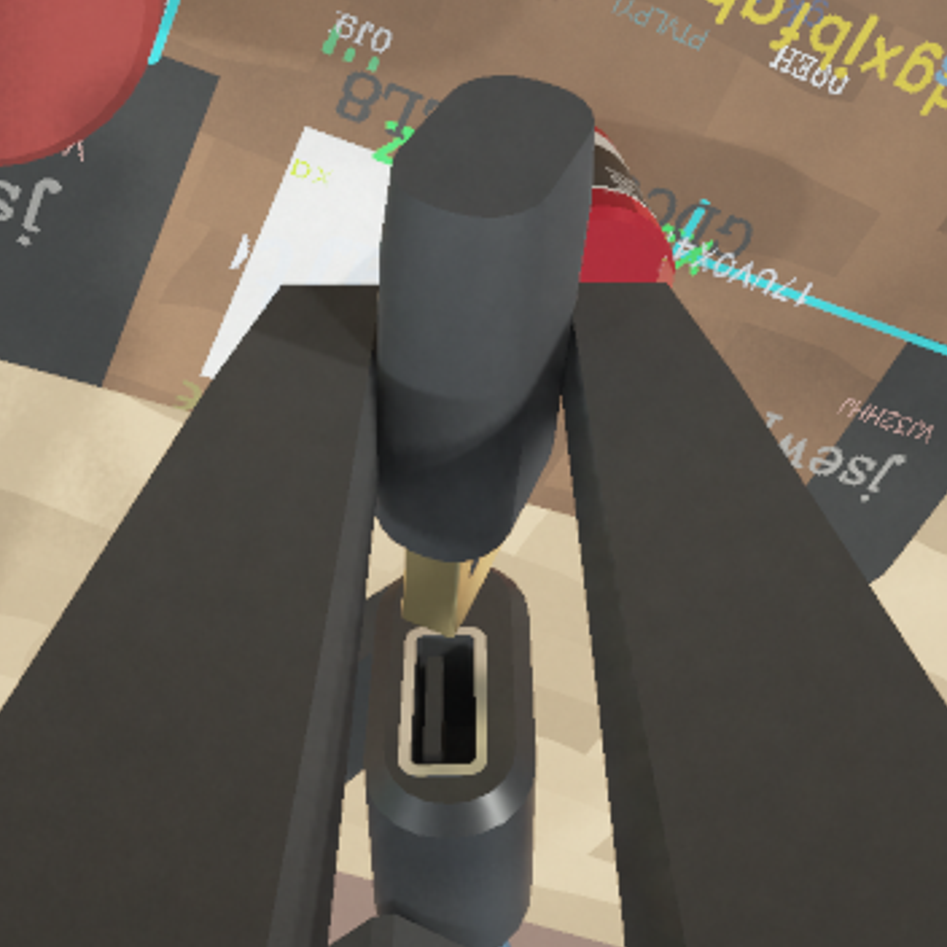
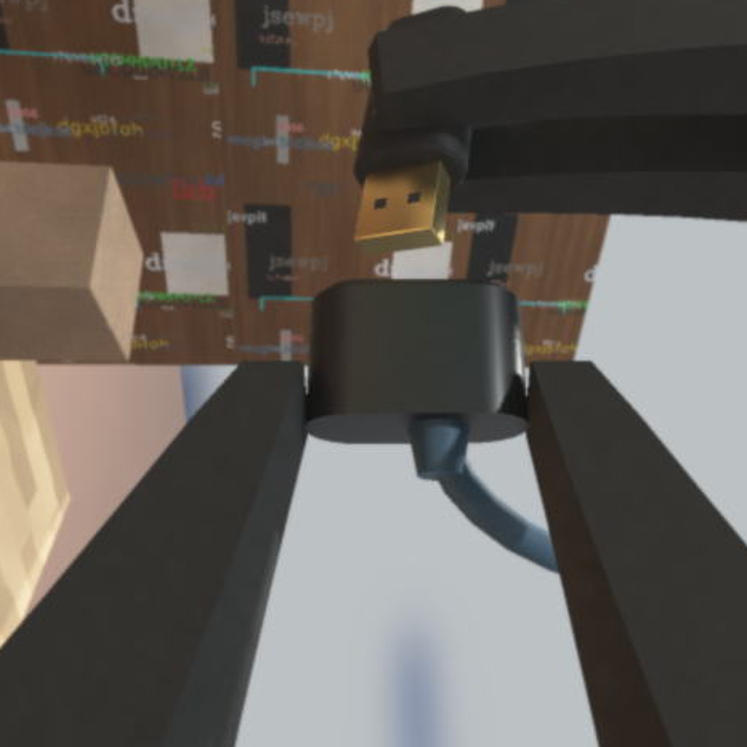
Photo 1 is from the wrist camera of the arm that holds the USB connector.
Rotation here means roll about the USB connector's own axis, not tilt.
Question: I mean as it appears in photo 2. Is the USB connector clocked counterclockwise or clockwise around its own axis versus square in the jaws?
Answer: counterclockwise
